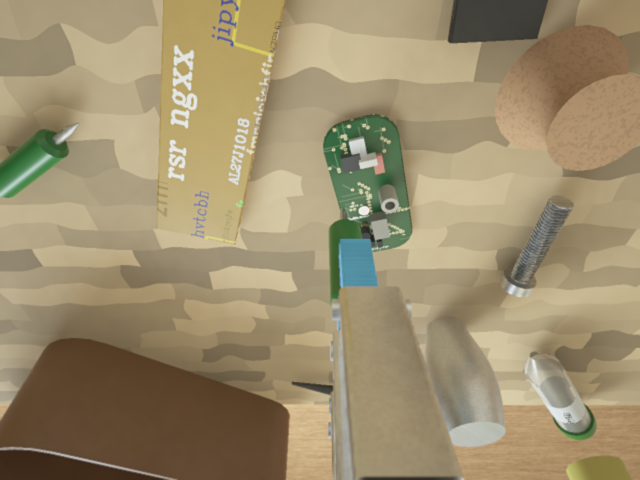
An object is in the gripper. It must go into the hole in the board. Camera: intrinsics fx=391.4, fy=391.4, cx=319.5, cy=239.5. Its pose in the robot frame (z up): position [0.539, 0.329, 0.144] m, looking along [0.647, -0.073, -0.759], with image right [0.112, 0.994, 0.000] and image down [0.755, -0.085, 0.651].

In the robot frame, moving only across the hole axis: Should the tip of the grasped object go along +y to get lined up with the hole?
Yes
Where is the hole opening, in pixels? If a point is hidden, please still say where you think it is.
(390, 205)
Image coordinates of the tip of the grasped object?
(342, 207)
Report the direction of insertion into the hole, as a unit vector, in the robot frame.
[0.00, 0.00, -1.00]
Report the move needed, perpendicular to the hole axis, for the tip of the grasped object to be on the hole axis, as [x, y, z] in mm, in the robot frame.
[2.4, 19.3, 0.0]
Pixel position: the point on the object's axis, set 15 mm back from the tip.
(344, 231)
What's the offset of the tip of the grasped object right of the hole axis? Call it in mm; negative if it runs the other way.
-19.0
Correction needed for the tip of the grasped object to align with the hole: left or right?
Right
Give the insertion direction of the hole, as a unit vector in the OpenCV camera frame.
[0.00, -0.65, 0.76]
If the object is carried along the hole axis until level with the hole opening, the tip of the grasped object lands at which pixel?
(342, 205)
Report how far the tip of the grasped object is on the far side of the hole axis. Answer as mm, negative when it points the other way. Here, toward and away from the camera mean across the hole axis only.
-4.1
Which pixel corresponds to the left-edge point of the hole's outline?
(384, 206)
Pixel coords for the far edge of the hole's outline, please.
(390, 209)
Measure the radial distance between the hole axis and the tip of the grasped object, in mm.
19.4 mm
